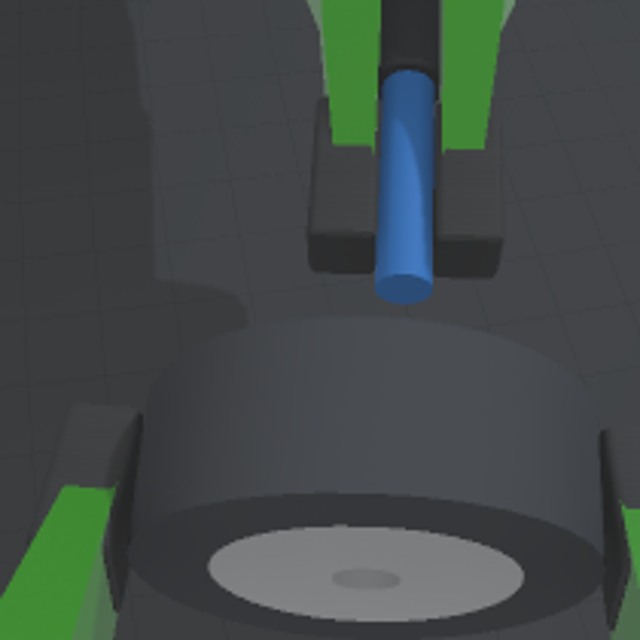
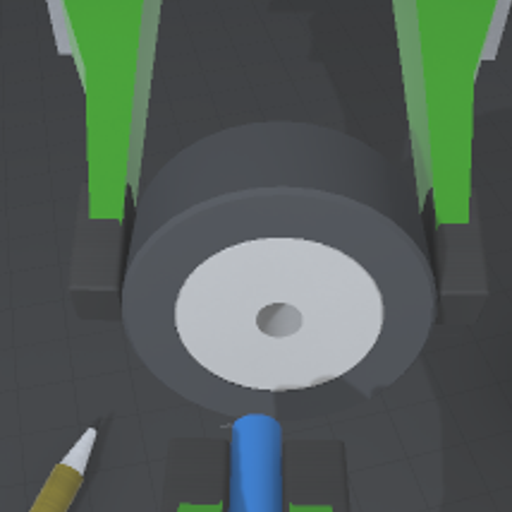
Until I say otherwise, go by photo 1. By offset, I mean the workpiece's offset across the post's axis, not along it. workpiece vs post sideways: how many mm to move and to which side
3.2 mm, right

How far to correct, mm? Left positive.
-3.2 mm

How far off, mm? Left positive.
3.2 mm

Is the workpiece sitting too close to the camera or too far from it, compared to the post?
Too close

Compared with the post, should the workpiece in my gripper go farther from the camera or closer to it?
It should go farther from the camera.

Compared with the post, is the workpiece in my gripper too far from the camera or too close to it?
It's too close to the camera.
